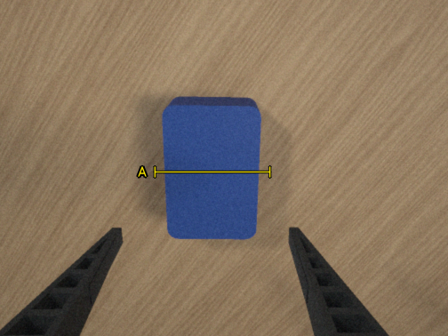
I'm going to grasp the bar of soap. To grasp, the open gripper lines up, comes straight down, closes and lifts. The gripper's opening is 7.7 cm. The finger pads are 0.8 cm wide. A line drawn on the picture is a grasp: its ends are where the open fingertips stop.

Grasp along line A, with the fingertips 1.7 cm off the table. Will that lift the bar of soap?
Yes
